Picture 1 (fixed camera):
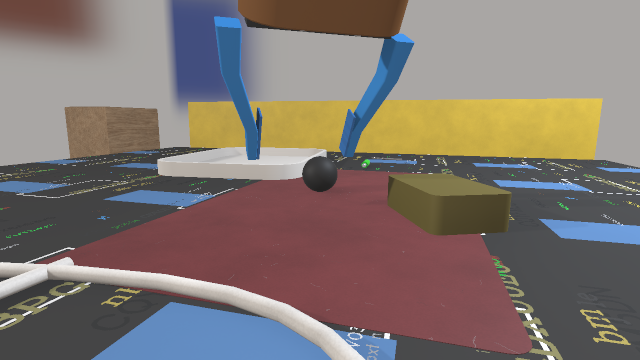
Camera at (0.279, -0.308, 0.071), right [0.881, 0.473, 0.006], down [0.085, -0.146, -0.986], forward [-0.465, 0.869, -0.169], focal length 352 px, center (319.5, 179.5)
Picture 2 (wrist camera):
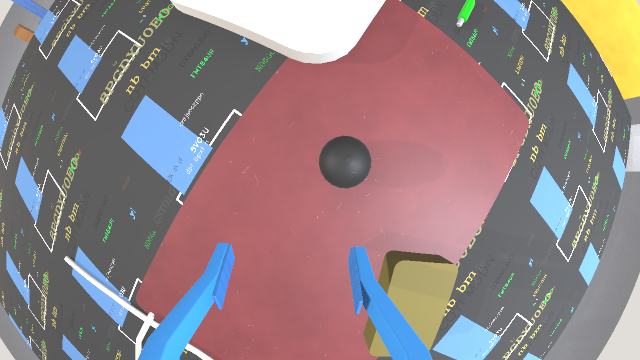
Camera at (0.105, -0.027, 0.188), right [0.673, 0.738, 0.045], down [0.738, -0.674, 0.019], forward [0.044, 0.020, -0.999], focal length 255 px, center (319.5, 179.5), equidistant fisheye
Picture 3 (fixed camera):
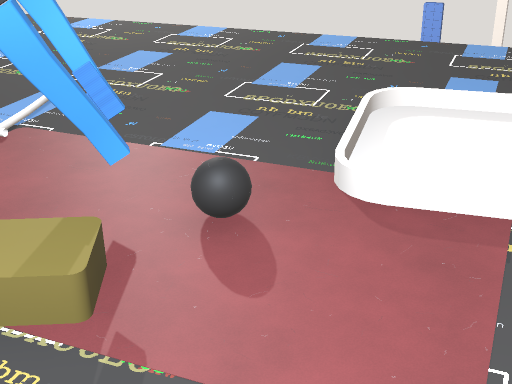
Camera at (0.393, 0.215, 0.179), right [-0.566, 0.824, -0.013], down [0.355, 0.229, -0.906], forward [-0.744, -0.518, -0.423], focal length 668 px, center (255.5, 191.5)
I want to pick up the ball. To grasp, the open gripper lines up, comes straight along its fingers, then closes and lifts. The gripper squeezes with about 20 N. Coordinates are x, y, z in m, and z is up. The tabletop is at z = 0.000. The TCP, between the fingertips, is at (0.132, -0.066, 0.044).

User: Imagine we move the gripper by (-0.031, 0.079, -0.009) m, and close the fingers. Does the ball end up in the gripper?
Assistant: No.
